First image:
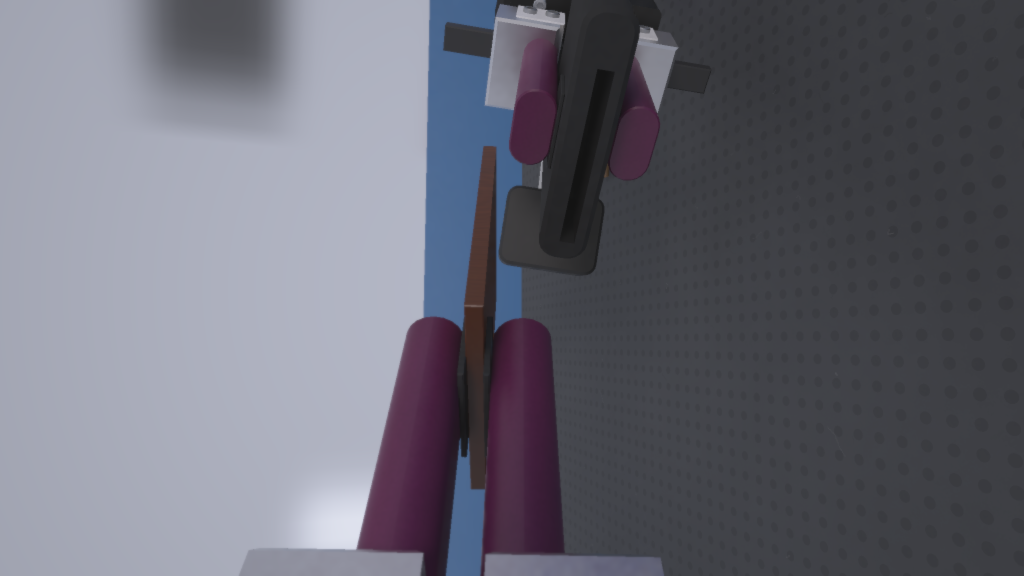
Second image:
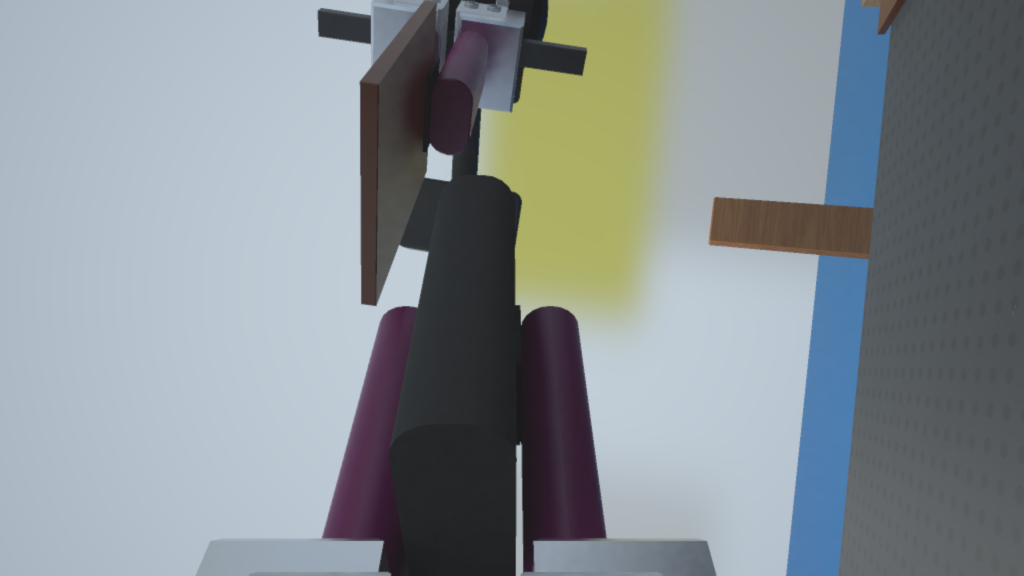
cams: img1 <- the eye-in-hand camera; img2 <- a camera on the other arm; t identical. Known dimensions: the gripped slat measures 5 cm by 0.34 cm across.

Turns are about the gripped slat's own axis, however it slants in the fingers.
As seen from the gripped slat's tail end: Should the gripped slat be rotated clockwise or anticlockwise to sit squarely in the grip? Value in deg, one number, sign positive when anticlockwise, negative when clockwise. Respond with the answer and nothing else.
0
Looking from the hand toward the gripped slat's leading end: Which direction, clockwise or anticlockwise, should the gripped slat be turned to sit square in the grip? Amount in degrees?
0°
